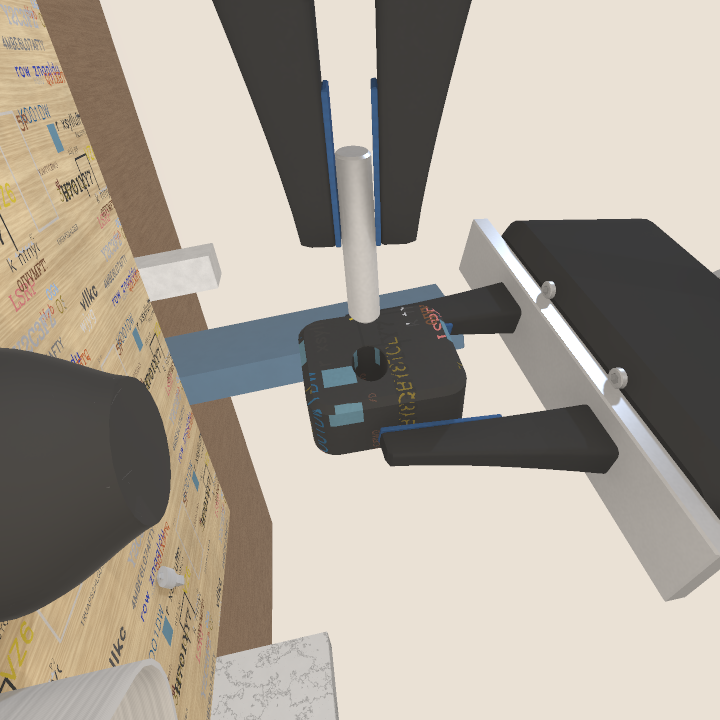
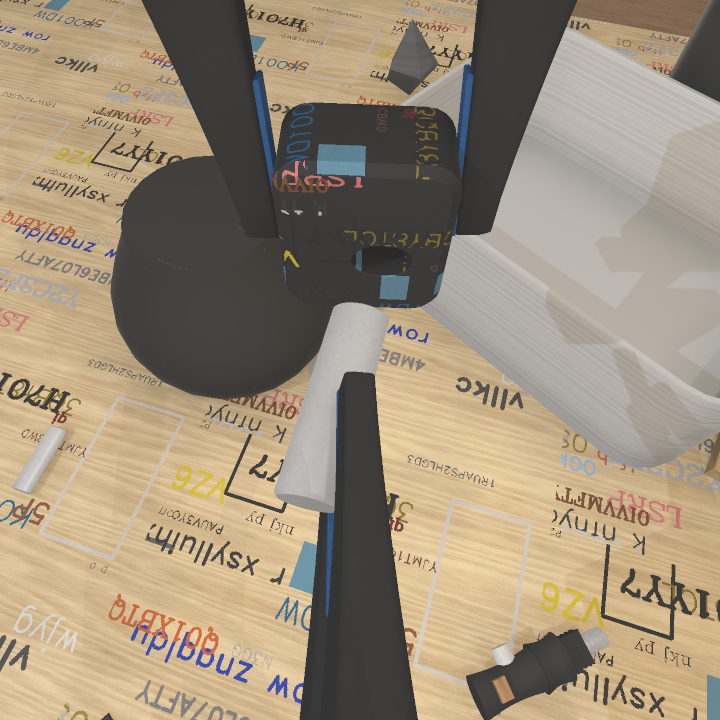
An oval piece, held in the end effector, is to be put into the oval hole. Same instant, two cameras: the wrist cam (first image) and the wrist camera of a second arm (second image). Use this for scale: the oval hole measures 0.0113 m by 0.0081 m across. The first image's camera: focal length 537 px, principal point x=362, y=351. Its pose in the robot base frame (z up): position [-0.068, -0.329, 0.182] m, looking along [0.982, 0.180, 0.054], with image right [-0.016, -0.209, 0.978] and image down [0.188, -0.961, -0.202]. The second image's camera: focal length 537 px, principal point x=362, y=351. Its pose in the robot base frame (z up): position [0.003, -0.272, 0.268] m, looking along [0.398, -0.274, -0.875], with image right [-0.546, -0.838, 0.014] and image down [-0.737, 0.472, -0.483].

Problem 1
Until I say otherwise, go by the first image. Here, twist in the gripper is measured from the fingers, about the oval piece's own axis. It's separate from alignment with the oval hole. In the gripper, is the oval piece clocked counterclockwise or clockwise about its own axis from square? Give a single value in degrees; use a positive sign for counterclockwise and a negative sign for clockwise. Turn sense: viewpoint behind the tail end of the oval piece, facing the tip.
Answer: 10

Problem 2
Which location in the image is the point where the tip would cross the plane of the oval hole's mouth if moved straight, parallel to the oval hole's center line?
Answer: x=366, y=352

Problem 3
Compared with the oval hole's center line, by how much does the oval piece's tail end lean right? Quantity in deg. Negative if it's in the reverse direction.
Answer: -1

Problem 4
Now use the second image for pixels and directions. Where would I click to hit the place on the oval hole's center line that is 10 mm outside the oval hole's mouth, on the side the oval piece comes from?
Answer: x=381, y=305

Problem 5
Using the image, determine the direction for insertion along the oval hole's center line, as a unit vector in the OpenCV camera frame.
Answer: [0.03, -0.85, 0.53]

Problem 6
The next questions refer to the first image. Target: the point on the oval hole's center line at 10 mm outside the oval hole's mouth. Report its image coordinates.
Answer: x=367, y=330

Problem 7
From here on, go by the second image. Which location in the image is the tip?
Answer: x=361, y=313

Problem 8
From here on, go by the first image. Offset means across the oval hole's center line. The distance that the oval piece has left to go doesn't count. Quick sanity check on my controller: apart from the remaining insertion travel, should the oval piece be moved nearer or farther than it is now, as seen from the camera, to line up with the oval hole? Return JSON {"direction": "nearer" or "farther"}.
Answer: {"direction": "nearer"}

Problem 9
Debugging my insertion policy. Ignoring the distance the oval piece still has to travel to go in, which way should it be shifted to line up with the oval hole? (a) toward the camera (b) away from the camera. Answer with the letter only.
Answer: a

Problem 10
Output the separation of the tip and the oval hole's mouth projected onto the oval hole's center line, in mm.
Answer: 11.9 mm

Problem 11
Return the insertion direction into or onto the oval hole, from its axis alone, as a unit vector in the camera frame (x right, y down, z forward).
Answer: [0.05, 0.71, 0.70]

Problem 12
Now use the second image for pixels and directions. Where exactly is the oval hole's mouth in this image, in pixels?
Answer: x=381, y=262

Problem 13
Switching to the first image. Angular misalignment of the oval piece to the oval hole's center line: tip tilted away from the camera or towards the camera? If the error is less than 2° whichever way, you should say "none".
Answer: towards

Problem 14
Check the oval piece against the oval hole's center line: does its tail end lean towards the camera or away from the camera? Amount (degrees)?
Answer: away, 11°

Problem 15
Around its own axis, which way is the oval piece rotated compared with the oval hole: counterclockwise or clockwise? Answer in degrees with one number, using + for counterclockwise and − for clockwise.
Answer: 1

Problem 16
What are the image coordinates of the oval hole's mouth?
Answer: x=369, y=362

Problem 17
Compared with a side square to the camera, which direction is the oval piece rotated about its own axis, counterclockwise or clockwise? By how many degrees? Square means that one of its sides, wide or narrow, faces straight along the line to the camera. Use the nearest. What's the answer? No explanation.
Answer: counterclockwise, 8°

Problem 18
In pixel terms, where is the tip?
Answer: x=364, y=313

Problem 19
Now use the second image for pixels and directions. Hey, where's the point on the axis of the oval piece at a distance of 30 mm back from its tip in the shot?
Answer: x=314, y=477

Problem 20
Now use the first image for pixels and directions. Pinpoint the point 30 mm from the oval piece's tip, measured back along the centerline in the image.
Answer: x=353, y=172

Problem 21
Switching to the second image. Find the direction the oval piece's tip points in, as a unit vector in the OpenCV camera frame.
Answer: [0.22, -0.81, 0.54]

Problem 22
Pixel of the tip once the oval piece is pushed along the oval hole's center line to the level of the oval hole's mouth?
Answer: x=363, y=261
